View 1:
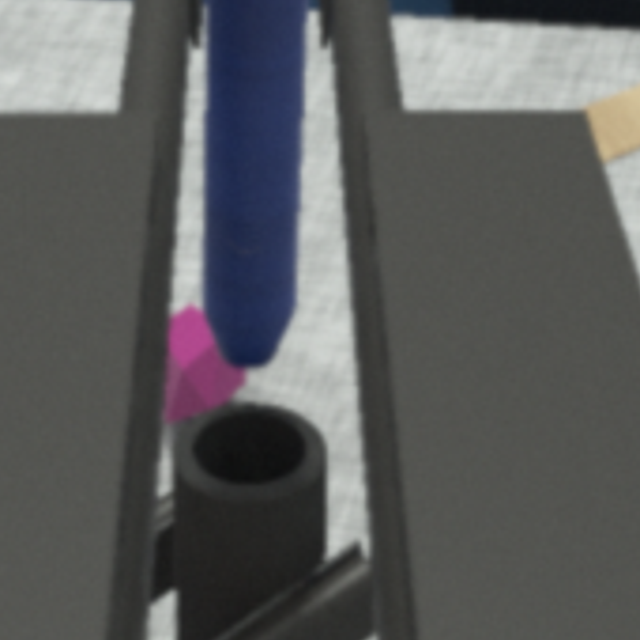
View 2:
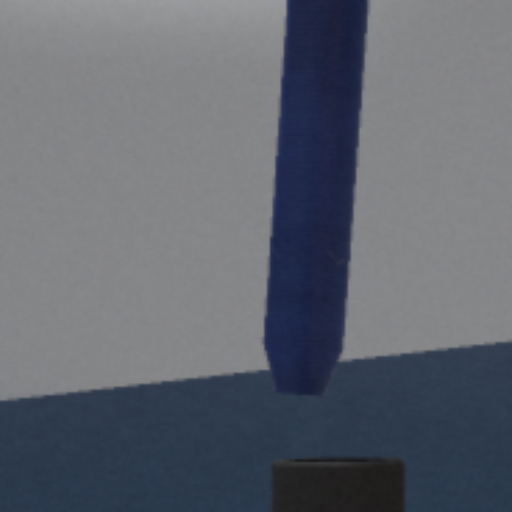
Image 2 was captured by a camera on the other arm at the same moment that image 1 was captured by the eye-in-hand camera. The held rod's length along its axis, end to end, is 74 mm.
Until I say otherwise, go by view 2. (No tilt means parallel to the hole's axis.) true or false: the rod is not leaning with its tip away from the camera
false

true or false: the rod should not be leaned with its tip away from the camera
true

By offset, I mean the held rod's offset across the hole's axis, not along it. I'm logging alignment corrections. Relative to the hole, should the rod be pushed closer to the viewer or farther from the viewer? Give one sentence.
It should be pushed closer to the viewer.

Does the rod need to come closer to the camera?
Yes.

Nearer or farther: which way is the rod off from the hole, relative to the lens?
Farther

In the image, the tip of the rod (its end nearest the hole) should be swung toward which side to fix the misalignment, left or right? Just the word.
right

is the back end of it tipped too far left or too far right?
right

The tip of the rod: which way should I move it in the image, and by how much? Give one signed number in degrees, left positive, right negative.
-5°

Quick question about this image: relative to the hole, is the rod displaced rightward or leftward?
It's displaced leftward.

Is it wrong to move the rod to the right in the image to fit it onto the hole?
No

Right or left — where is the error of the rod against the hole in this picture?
Left
